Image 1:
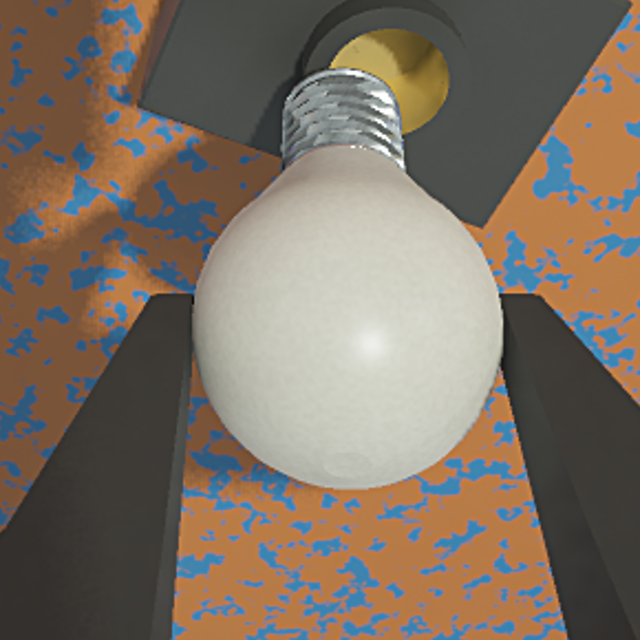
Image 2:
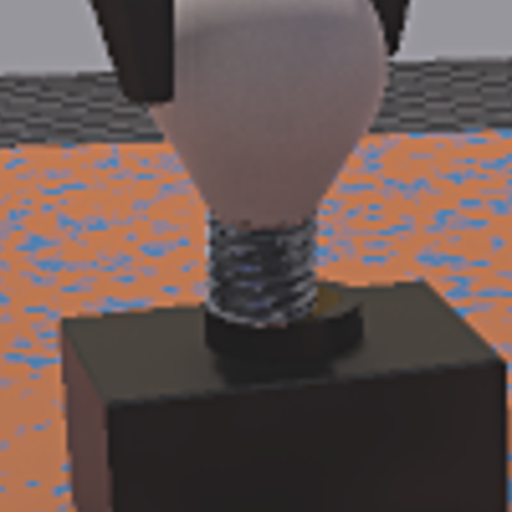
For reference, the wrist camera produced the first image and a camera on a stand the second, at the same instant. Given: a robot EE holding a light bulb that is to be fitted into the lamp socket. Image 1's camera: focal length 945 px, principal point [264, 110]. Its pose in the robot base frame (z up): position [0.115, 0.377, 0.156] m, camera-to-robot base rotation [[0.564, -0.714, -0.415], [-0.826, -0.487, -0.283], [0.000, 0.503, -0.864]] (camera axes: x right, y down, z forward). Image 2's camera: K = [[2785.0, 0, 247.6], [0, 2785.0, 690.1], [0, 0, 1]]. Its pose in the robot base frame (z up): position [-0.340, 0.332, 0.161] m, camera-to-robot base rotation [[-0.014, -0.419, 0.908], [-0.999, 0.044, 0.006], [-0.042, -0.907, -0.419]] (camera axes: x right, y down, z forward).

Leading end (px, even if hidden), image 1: [341, 110]
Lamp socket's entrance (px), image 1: [387, 84]
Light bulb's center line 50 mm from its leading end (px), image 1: [346, 419]
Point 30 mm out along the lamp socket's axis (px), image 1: [416, 207]
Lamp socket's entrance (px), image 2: [282, 300]
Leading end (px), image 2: [260, 304]
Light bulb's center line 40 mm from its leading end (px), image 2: [264, 50]
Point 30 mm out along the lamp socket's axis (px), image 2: [274, 104]
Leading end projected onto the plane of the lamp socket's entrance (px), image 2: [260, 314]
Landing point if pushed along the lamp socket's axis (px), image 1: [341, 105]
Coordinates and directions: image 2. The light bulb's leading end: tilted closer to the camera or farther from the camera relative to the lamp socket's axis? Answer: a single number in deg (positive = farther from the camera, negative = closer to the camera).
9.8
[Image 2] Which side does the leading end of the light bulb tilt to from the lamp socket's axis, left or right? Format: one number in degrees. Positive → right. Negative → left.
-3.1
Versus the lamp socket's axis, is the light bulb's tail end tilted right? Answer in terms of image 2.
Yes
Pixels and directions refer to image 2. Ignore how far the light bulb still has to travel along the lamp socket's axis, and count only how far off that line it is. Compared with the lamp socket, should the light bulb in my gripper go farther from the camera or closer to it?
It should go farther from the camera.
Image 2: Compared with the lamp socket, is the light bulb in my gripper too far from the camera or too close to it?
It's too close to the camera.
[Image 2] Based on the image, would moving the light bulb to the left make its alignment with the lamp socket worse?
Yes
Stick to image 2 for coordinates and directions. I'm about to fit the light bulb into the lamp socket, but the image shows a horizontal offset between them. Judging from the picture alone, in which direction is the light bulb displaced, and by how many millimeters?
Left, 3 mm.
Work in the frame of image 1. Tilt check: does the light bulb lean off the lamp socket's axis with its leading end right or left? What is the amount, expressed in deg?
Right, 5.0°
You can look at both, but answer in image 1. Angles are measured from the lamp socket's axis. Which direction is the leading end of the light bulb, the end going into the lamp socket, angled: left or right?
right
